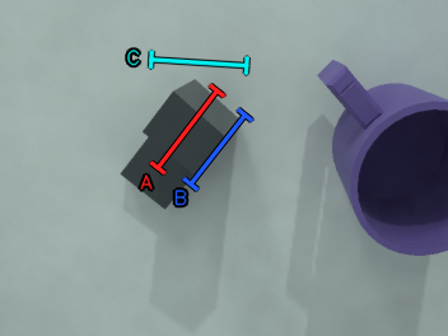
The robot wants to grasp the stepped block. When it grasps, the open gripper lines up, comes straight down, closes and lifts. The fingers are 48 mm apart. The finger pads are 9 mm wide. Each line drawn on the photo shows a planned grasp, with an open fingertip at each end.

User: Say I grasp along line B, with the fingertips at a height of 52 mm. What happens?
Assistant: It's held firmly, and lifts cleanly.
